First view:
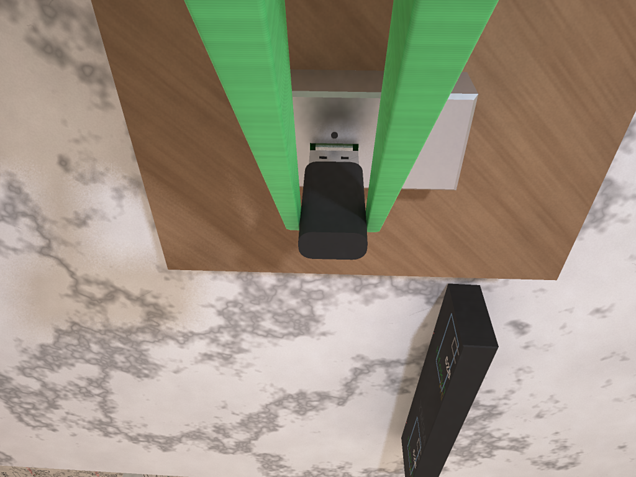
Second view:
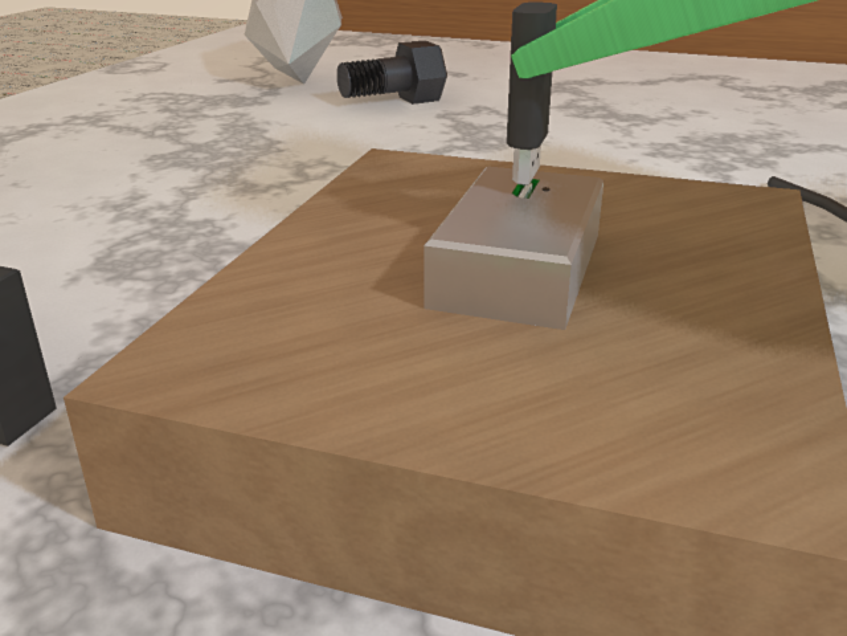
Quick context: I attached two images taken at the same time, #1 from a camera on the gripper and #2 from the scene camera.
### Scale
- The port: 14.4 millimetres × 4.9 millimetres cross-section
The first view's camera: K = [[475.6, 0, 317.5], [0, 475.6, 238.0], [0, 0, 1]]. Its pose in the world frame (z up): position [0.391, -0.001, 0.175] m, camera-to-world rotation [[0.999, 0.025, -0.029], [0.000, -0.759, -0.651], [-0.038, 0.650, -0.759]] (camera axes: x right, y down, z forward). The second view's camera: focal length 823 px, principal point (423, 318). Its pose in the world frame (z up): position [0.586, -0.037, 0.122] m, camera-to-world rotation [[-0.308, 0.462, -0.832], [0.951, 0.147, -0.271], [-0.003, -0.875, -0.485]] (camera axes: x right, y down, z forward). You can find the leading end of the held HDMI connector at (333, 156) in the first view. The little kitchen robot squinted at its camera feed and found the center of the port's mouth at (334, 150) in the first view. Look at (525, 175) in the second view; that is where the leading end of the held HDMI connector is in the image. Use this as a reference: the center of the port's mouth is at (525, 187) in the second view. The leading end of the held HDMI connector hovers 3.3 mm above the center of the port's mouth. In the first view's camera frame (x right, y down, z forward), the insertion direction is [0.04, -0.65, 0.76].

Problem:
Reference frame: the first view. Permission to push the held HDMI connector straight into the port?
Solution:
Yes. It's lined up and straight, so guide it straight in.
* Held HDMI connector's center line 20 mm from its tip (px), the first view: (333, 196)
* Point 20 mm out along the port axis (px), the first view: (333, 189)
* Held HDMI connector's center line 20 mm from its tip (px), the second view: (530, 94)
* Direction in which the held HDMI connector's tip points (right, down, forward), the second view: [0.00, 0.87, 0.49]
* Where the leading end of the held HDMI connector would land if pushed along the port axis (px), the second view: (524, 187)
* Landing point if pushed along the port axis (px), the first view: (334, 151)
